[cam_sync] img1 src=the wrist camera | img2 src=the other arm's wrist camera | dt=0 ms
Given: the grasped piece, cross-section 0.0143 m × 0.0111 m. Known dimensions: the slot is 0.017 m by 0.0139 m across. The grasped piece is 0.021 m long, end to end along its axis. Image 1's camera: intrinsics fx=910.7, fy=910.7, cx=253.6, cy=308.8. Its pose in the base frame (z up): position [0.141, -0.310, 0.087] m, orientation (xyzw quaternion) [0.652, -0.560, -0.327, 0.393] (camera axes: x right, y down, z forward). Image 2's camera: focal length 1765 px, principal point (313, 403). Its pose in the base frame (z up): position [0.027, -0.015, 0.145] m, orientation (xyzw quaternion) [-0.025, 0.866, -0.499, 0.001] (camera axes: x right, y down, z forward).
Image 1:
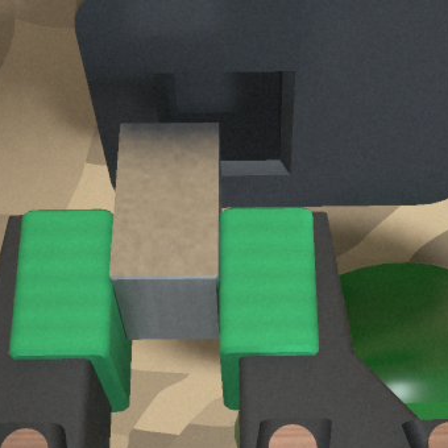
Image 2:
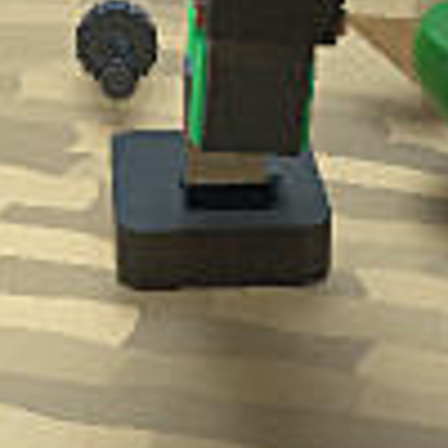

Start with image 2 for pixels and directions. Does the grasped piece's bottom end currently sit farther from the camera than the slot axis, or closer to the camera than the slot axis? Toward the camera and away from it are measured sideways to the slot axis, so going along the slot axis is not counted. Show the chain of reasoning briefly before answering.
Image 2: leading end at (224, 172), slot at (233, 192)
Image 1: leading end at (174, 160), slot at (226, 127)
Let g be the gap along the axis, d the offset away from image 2's camera, and s the offset to the right in image 2
s ≈ -1.6 mm
In image 2 it looks 3.6 mm out along the axis: 0.92 g + 0.4 d = 3.6
In image 1 it looks -6.2 mm across the axis (right is positive): 1.0 d - 0.05 s = -6.2
Solving: g = 6.6 mm, d = -6.3 mm
So: Closer

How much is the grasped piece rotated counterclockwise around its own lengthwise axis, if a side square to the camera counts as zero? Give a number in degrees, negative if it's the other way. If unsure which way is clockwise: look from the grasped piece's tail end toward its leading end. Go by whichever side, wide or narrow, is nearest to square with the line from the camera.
4

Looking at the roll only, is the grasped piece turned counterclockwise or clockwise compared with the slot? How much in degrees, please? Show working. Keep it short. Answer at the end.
Across its leading end, its midline runs from (185, 173) to (263, 171)
Matched to the slot, that would run from (185, 173) to (263, 171)
So it's rolled about 0°
So: 0°

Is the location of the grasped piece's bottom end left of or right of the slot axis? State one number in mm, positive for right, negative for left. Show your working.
Leading end at (224, 172), slot at (233, 192)
Gap along the axis ≈ 6.7 mm
Pushed straight in, it lands at (224, 205)
Its miss has a component of 8.8 px left
Scale that way ≈ 5.36 px/mm
Offset = 8.8 / 5.36 = 1.6 mm
So: -1.6
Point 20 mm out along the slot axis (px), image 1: (226, 263)
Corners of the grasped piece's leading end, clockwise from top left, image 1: (120, 121), (218, 120), (222, 194), (134, 195)
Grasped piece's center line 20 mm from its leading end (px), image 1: (169, 306)
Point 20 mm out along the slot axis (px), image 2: (233, 90)
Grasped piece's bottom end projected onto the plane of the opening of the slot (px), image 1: (175, 117)

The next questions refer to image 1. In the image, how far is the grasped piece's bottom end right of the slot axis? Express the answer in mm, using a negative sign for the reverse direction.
-6.3

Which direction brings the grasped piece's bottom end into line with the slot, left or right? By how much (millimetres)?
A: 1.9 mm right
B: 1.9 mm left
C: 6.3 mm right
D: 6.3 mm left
C
